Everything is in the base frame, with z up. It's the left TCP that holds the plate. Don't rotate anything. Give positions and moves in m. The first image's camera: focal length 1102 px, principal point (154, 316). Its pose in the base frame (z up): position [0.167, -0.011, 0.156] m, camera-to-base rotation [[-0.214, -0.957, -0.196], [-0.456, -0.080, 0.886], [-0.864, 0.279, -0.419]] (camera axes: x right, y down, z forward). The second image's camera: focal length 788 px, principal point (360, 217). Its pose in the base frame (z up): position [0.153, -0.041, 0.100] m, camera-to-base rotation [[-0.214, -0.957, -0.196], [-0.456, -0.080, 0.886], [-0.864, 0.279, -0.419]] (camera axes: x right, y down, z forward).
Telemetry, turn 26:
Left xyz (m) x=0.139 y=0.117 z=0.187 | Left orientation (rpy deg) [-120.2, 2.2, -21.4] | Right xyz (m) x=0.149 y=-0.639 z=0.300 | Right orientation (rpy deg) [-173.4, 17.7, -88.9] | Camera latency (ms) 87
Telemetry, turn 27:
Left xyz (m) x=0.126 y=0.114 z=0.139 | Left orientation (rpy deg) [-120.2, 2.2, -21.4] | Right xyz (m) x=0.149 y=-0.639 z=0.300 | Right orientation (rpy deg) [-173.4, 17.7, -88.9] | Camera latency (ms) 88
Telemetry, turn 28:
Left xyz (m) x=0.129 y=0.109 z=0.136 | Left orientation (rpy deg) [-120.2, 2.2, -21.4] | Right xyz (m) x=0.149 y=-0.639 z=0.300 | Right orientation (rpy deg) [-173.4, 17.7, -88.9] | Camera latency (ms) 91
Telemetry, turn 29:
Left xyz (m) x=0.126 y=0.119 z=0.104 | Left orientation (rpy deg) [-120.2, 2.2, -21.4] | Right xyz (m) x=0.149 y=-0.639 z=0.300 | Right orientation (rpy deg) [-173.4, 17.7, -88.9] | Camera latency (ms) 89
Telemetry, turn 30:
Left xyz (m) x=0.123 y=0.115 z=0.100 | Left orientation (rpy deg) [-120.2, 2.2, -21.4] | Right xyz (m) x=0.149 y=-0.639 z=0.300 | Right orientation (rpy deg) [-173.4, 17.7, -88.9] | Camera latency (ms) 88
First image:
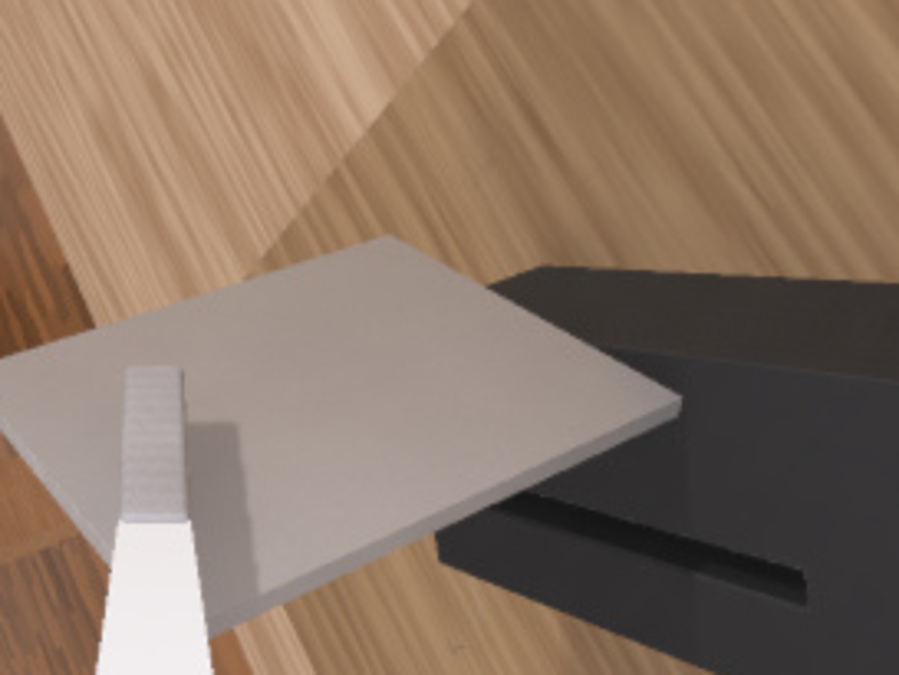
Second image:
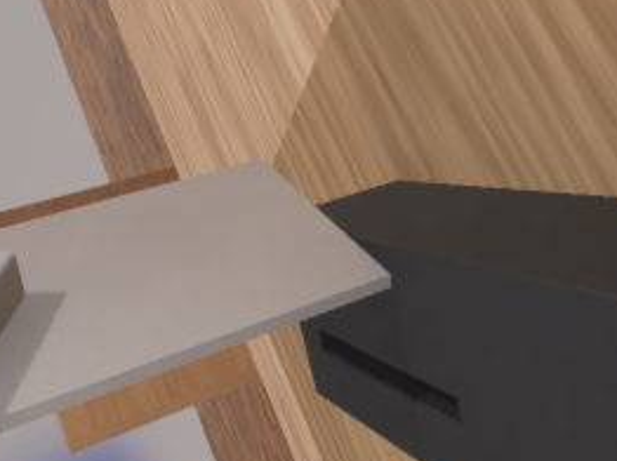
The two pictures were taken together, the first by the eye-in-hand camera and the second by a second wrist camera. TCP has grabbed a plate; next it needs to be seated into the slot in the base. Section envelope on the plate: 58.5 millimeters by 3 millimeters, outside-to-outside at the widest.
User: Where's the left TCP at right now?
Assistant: x=0.123 y=0.115 z=0.100
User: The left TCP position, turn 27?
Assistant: x=0.126 y=0.114 z=0.139
